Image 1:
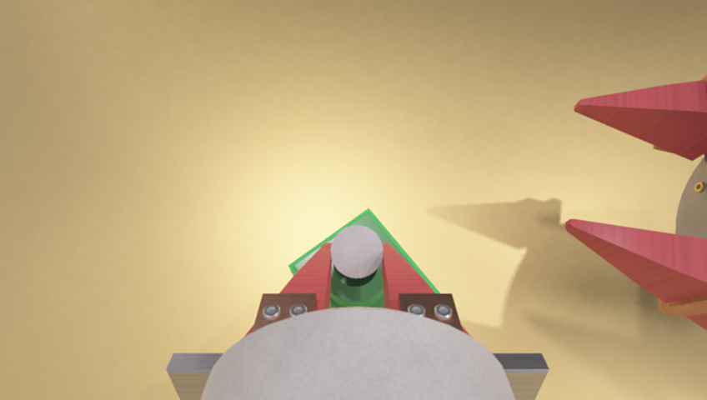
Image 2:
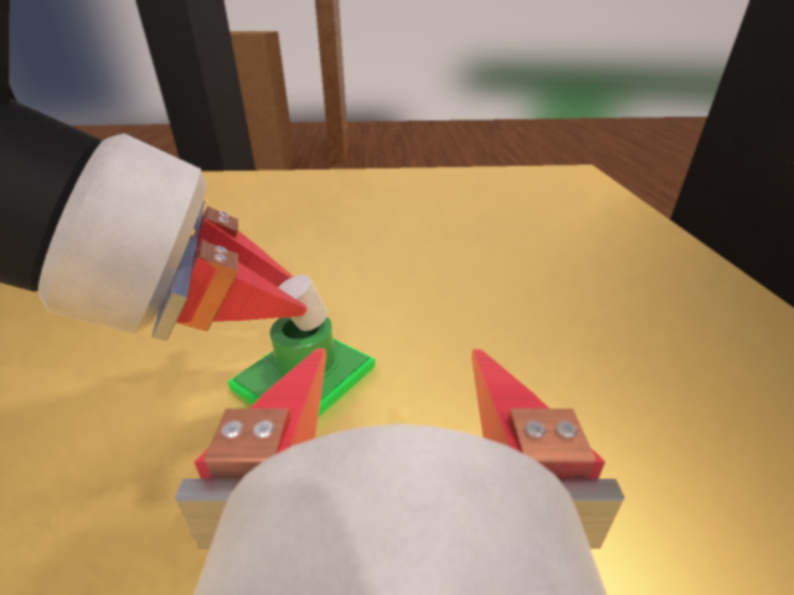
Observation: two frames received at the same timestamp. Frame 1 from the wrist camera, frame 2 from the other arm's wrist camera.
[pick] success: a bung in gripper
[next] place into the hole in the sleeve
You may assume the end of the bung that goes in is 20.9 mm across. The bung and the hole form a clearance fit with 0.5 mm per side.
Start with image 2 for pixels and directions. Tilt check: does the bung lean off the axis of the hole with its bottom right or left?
right

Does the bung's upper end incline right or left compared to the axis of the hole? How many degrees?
left, 21°

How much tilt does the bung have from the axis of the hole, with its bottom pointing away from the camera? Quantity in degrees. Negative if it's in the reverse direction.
2
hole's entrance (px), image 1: [355, 264]
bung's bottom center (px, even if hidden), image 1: [355, 246]
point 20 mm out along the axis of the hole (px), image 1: [355, 253]
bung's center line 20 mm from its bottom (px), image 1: [356, 250]
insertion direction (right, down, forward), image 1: [0.00, 0.40, 0.92]
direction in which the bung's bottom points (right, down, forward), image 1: [-0.02, 0.05, 1.00]
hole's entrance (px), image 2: [300, 327]
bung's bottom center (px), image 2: [312, 318]
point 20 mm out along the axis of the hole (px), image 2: [296, 298]
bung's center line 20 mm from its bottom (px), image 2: [295, 293]
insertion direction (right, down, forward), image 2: [0.01, 0.84, 0.55]
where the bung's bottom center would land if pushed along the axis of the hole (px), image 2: [313, 325]
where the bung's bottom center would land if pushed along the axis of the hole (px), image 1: [355, 249]
